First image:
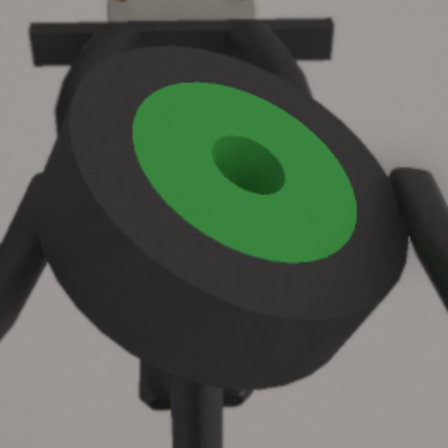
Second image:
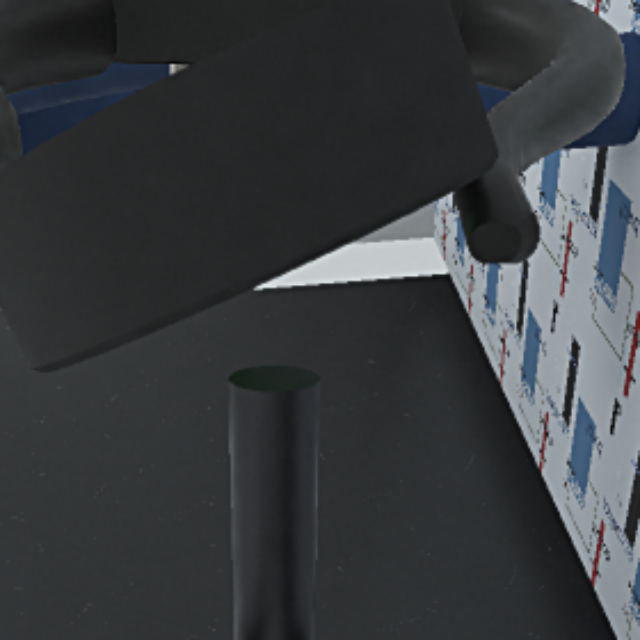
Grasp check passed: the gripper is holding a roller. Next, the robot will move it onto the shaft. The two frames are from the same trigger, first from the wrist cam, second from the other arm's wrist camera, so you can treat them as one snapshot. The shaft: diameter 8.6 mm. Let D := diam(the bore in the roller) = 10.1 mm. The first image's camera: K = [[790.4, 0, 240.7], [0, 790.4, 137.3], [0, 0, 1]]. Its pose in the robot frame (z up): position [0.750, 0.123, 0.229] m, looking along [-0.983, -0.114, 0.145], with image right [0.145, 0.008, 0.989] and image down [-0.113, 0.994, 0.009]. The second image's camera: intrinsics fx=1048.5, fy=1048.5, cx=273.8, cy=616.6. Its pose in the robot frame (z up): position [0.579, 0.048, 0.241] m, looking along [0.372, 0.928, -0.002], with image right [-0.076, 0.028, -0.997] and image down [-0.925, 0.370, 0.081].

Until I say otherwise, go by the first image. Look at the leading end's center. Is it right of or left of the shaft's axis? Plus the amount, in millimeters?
1.2 mm right
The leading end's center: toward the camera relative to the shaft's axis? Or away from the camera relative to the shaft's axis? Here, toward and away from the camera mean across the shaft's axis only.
Toward
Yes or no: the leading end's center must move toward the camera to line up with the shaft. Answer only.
No
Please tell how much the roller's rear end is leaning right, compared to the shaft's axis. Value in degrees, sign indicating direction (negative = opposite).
23.6
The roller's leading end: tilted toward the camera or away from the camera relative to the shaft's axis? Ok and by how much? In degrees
7.5° away
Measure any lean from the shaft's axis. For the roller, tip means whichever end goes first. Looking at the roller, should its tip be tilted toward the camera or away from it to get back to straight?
toward
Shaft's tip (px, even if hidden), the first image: (194, 278)
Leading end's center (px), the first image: (202, 239)
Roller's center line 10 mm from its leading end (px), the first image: (233, 189)
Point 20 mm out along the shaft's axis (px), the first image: (191, 163)
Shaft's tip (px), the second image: (274, 378)
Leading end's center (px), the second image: (261, 270)
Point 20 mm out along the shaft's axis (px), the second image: (274, 145)
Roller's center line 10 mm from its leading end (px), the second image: (215, 160)
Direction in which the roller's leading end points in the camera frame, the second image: [0.40, 0.86, 0.33]
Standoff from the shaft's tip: 9.3 mm
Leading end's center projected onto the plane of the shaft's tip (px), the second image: (262, 370)
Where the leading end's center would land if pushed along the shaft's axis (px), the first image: (203, 291)
